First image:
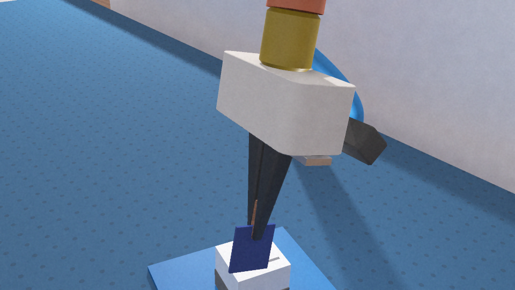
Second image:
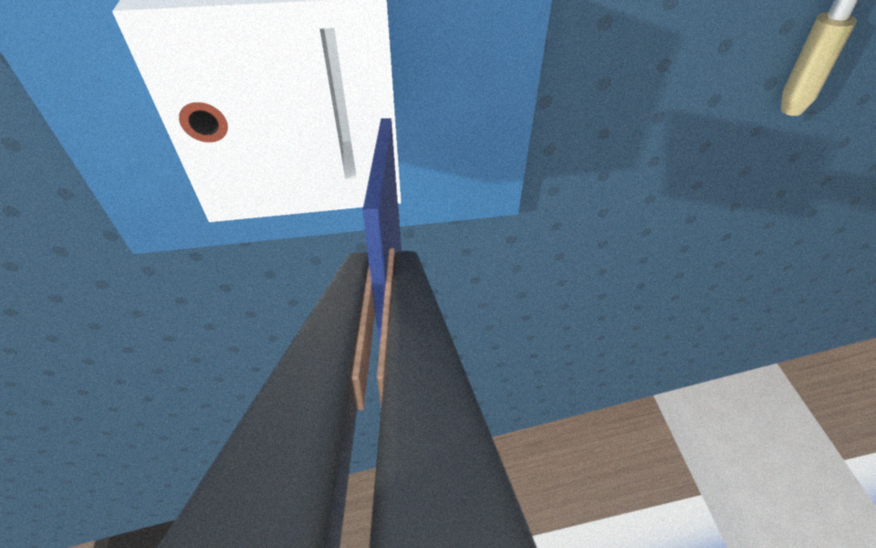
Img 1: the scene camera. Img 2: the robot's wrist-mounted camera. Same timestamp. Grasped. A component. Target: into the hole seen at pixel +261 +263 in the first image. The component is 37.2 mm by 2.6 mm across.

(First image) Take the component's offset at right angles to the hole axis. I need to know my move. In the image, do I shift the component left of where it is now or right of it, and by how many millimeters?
Right of it, 11 mm

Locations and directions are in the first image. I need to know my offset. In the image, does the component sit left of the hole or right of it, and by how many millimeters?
Left of it, 11 mm

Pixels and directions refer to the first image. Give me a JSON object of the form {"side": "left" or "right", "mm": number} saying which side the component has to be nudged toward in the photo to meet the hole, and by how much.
{"side": "right", "mm": 11}

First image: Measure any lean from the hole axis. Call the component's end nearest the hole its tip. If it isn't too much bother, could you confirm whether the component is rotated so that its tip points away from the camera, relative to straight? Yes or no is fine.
No

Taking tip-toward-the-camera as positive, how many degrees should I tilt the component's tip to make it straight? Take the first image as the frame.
-12 degrees

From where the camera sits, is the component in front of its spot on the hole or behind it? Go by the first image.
in front

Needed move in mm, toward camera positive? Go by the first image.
-17 mm

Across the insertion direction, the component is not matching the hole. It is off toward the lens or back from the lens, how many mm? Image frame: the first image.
Toward the lens, 17 mm.

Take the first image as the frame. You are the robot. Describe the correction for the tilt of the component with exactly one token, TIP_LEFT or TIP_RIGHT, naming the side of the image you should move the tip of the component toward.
TIP_RIGHT

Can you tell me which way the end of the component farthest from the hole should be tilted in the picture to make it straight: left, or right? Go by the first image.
Left
